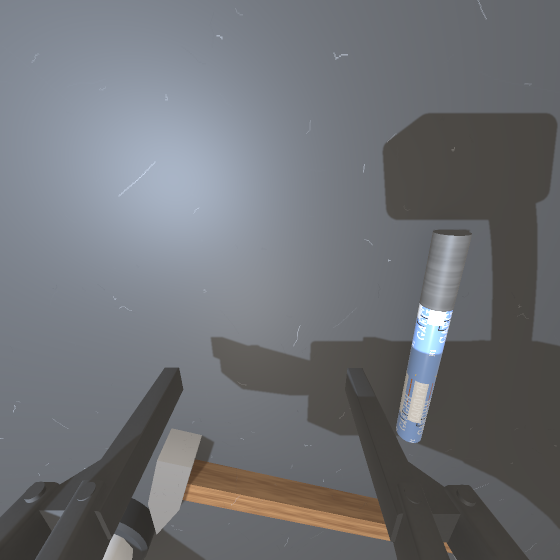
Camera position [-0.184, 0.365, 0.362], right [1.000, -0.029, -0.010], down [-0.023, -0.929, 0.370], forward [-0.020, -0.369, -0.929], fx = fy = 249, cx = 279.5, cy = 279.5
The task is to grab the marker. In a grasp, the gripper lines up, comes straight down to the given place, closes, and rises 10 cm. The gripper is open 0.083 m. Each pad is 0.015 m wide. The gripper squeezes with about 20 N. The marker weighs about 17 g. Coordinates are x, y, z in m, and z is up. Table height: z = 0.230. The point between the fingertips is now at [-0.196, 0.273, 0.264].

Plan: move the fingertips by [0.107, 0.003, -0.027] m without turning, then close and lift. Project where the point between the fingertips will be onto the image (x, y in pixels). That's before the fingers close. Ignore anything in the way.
[447, 339]

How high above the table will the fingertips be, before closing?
0.007 m

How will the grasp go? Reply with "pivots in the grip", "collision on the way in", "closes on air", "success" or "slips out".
success

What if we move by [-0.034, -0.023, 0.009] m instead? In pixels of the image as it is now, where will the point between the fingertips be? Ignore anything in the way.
[196, 428]

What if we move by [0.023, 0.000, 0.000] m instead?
[310, 378]

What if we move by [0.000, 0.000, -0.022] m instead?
[266, 351]

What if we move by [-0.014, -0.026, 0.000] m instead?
[240, 417]

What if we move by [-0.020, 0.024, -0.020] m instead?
[227, 318]
